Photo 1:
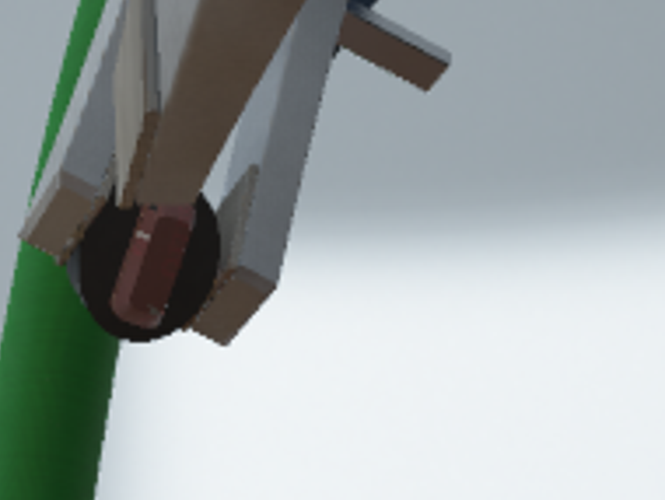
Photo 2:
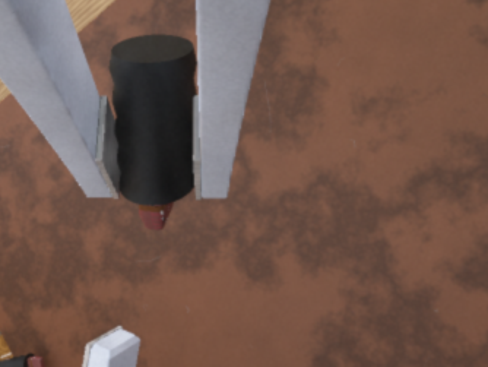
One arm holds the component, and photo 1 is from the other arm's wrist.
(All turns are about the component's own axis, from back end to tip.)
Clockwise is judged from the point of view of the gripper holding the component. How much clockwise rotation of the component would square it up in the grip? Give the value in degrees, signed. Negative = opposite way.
-9

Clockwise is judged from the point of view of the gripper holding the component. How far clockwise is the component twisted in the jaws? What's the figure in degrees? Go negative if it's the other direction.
+9

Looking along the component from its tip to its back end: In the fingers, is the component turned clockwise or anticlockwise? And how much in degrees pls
9° anticlockwise

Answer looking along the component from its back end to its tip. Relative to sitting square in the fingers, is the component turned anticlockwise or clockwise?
Clockwise
